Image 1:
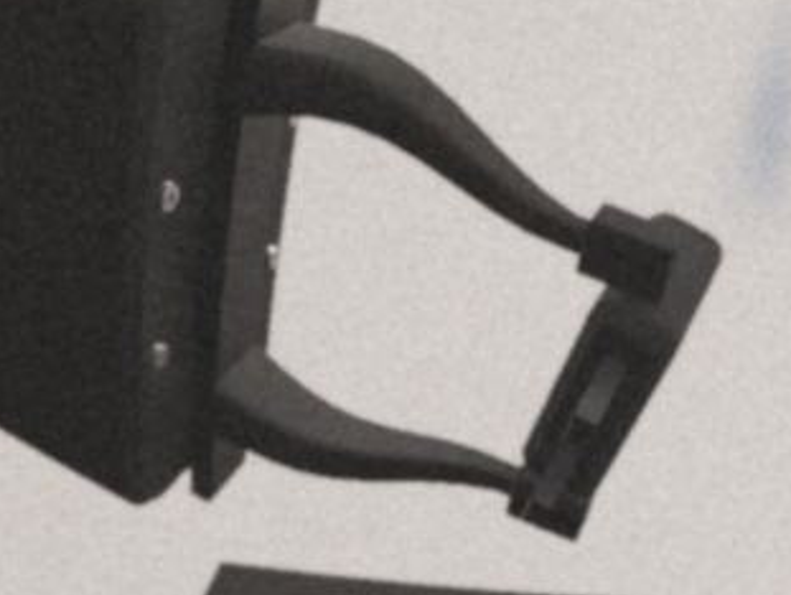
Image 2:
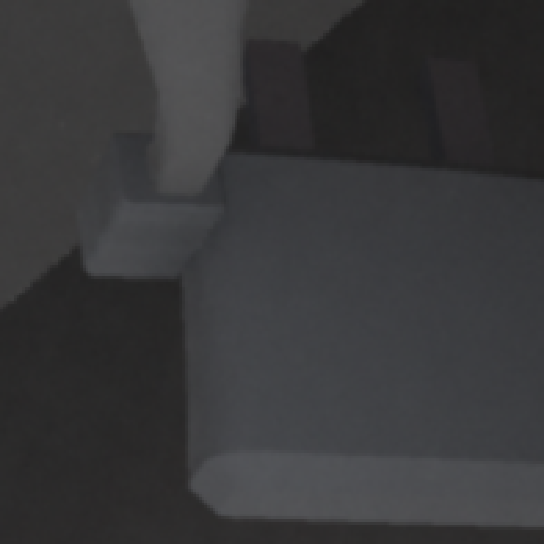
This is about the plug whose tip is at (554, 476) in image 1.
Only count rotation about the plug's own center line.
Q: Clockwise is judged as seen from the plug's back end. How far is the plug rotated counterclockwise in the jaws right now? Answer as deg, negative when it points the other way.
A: 8
